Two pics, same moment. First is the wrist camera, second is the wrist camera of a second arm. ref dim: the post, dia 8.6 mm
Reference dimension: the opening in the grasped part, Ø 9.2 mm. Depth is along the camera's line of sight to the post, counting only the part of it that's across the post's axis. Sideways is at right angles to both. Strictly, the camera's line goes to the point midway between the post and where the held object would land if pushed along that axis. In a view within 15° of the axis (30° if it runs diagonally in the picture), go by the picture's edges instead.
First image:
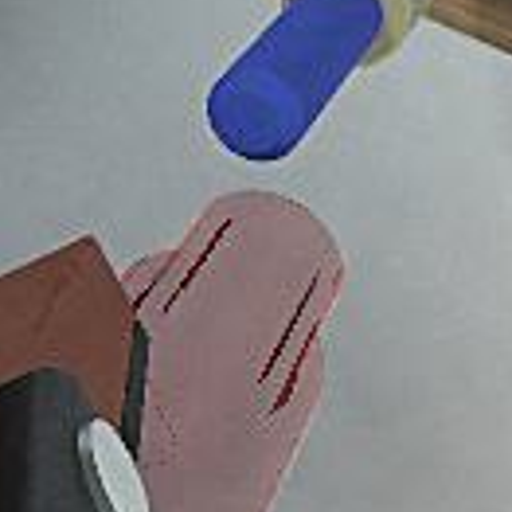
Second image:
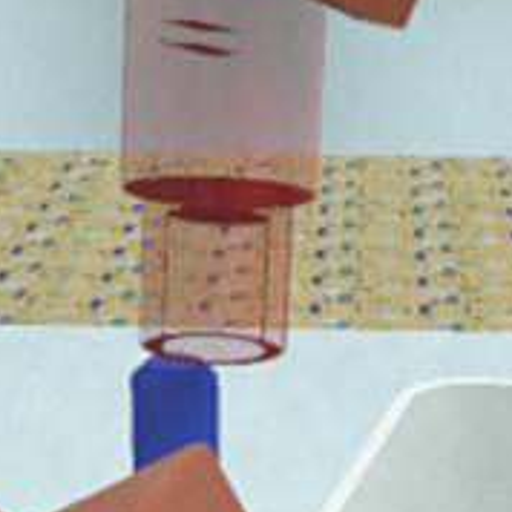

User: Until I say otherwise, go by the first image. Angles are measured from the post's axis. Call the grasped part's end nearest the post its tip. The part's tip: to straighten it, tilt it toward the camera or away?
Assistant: Toward, by 3°.
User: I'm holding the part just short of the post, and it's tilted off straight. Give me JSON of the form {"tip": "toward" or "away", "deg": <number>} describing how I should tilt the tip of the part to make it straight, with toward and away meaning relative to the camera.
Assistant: {"tip": "toward", "deg": 3}
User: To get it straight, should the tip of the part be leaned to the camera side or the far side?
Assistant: Lean it 3° to the camera side.
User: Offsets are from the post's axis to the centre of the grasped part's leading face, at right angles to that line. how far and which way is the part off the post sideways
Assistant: 7.8 mm right
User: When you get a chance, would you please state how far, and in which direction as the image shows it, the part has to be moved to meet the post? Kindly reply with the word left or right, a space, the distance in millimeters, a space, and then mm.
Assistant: left 7.8 mm
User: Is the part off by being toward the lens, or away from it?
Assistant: Away from the lens, 7.4 mm.
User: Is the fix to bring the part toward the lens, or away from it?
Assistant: Toward the lens, 7.4 mm.
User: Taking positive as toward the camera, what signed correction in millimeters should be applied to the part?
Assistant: +7.4 mm
